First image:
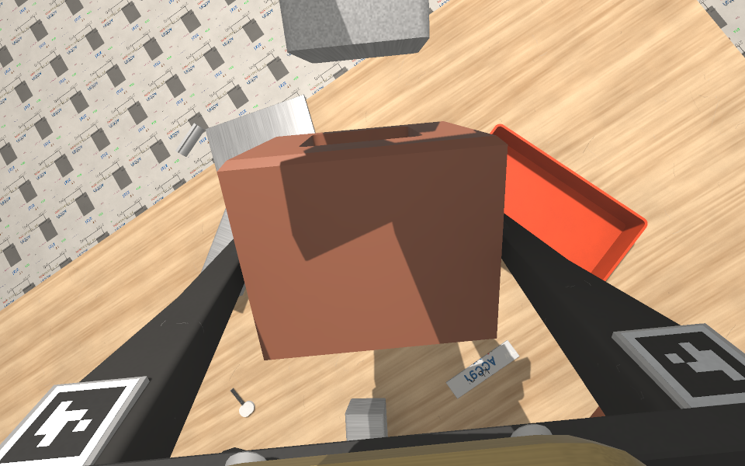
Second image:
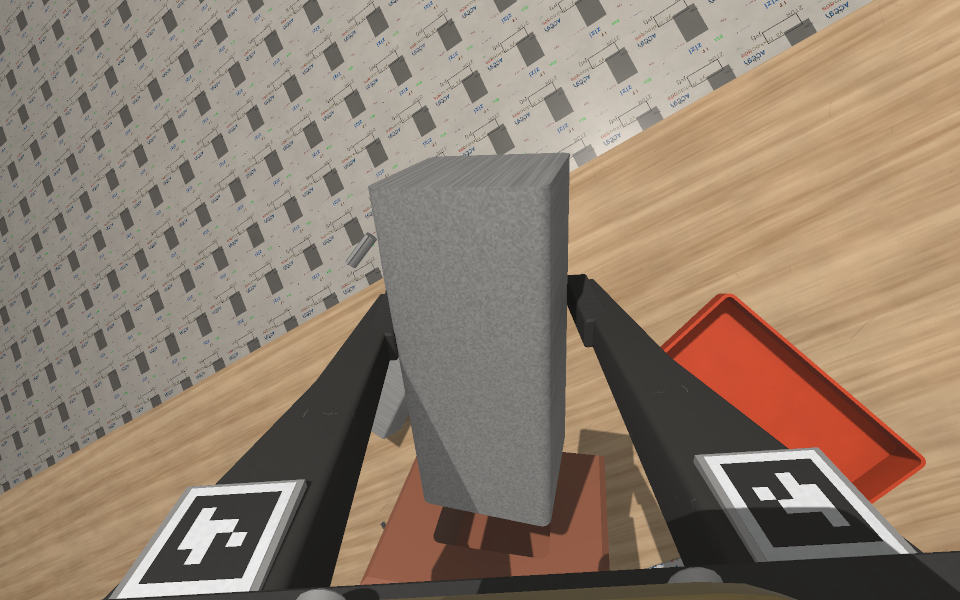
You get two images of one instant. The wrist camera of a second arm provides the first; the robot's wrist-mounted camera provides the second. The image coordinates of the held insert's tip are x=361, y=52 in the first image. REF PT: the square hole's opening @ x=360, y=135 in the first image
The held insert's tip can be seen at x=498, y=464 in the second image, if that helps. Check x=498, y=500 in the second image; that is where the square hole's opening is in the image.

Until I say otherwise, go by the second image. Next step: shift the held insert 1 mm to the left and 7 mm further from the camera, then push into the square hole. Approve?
Not yet. Turn the held insert 4.2° anticlockwise, as seen from its tail end. Then make that move, and push it straight in.
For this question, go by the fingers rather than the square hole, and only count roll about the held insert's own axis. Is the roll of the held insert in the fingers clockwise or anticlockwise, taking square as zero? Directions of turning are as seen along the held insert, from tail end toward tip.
Clockwise
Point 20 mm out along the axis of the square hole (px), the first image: x=354, y=73
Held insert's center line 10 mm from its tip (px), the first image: x=358, y=15
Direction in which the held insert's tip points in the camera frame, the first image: [0.09, 0.93, 0.37]
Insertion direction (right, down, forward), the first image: [0.09, 0.93, 0.37]
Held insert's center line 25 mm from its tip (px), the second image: x=494, y=402
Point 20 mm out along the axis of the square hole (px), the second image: x=495, y=460
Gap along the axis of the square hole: 25 mm
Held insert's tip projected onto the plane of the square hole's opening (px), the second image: x=502, y=517
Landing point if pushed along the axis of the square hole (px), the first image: x=368, y=136
